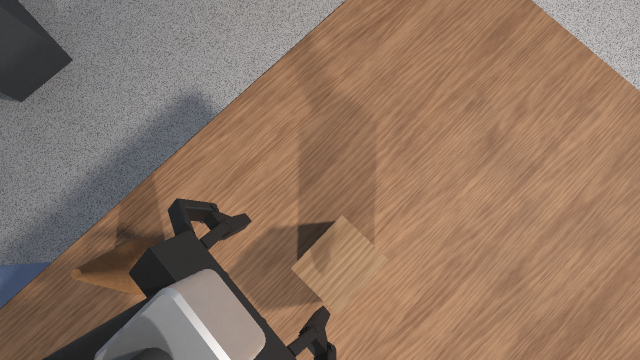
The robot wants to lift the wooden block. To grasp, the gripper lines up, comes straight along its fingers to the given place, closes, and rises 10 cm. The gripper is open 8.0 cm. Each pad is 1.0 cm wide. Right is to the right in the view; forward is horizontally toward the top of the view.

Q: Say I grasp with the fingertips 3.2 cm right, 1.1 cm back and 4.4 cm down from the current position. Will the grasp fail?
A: No
